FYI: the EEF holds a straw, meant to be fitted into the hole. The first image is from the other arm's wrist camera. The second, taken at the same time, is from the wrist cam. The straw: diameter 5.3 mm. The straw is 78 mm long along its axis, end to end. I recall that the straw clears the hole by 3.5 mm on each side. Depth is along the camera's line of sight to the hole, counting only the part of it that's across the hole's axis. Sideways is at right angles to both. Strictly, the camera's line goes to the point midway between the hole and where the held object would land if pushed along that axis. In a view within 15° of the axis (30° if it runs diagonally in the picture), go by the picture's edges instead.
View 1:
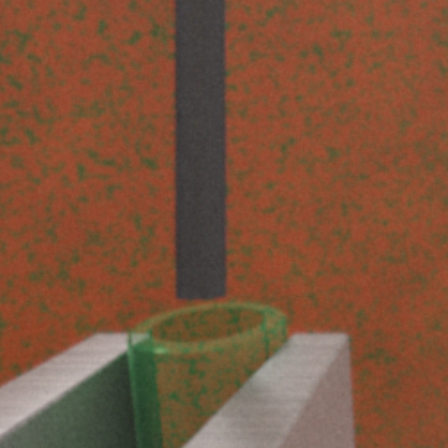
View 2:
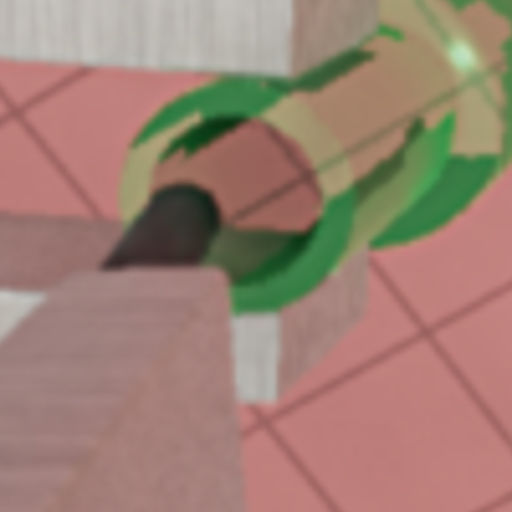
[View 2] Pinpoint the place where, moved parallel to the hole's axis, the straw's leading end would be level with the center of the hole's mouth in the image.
(201, 206)
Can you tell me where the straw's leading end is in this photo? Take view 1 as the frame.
(201, 297)
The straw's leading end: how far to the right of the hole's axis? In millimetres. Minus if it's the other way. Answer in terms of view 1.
-1
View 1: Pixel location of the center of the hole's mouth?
(208, 323)
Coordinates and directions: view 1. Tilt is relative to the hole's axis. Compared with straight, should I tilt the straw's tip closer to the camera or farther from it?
Farther from the camera.
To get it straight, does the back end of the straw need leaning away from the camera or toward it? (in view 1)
Toward the camera
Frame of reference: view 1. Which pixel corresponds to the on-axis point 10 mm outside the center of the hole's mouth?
(201, 240)
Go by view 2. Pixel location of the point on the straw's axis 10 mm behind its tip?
(160, 253)
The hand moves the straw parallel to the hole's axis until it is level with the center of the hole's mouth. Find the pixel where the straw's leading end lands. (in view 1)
(204, 330)
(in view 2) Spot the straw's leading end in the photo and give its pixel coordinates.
(182, 218)
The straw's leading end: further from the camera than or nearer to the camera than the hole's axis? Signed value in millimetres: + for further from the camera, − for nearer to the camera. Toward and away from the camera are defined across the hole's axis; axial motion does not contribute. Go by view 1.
-2
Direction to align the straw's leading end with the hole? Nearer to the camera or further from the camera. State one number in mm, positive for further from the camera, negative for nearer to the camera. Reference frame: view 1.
2
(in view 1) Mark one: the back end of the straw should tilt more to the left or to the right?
left
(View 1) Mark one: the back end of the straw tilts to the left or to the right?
right
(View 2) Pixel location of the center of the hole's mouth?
(235, 200)
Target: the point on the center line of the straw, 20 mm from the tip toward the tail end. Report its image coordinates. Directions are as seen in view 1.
(200, 120)
